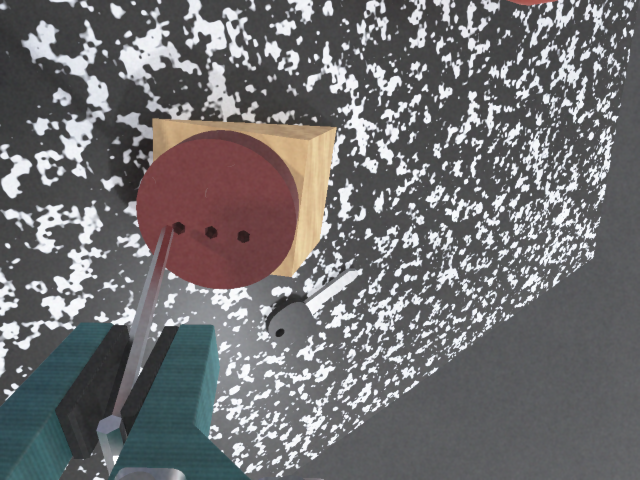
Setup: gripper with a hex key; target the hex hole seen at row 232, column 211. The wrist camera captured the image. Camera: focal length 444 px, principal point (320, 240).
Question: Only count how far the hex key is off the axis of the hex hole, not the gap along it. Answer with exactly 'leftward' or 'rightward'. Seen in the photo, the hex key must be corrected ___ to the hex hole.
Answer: rightward

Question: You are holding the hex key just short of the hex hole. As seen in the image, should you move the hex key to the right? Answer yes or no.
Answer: Yes

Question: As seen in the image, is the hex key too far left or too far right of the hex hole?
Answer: Too far left

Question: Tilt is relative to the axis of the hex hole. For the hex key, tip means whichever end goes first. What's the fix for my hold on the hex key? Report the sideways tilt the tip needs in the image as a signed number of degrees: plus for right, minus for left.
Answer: 11.7°

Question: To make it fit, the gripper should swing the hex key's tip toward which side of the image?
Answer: Right

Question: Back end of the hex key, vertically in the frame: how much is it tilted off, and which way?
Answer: 2.7°, down

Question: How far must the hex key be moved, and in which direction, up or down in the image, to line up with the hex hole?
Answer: 4 mm down

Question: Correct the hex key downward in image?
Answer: Yes
